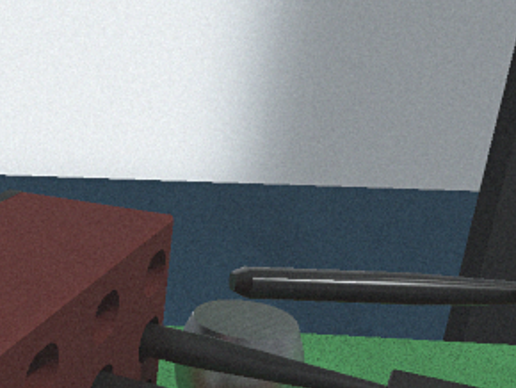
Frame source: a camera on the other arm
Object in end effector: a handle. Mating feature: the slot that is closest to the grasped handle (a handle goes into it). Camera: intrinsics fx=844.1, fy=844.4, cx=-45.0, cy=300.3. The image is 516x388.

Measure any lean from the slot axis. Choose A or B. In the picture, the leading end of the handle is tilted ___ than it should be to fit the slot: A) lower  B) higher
A

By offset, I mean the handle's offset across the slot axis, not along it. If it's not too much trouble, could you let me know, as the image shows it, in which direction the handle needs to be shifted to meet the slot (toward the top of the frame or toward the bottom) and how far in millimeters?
Toward the bottom of the frame, 1.8 mm

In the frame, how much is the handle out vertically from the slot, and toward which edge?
1.8 mm, toward the top edge

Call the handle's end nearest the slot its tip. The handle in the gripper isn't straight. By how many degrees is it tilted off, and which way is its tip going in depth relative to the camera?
25.6°, tip toward the camera

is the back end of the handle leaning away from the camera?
yes
